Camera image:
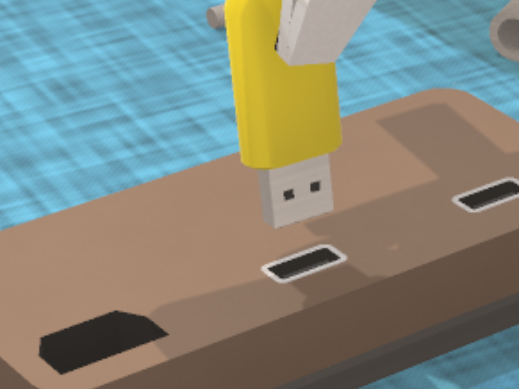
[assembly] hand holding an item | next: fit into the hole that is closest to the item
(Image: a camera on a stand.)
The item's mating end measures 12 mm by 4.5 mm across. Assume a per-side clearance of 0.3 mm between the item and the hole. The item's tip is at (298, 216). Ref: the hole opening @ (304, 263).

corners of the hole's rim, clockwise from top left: (266, 268), (325, 247), (341, 258), (282, 280)
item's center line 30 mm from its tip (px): (282, 55)
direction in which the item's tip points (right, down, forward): [0.05, 0.87, 0.49]
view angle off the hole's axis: 60 degrees
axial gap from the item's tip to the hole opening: 9.3 mm
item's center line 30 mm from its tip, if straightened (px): (292, 60)
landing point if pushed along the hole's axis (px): (300, 262)

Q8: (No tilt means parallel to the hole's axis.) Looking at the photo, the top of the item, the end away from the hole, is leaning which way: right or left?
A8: left

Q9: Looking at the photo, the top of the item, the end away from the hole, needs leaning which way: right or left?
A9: right

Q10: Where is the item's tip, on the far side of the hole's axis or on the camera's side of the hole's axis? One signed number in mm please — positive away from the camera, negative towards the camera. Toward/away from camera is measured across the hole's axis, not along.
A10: 0.5

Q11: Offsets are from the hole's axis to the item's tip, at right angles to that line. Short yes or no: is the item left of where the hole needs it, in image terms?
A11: Yes

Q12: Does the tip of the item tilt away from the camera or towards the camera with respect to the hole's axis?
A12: towards
